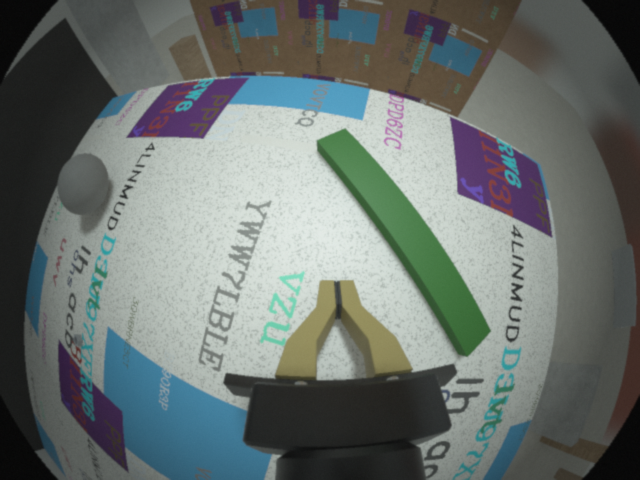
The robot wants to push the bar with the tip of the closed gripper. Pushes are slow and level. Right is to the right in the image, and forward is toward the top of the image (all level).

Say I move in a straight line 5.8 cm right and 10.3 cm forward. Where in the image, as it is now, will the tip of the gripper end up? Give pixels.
(403, 155)

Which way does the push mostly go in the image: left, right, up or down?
up

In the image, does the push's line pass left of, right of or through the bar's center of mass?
Left of it

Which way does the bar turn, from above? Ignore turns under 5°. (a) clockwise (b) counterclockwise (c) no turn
a

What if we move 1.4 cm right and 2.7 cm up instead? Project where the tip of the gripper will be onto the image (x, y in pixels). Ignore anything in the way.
(367, 283)

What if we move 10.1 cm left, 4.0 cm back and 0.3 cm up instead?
(185, 339)

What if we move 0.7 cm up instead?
(337, 287)

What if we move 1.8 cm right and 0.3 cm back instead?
(365, 292)
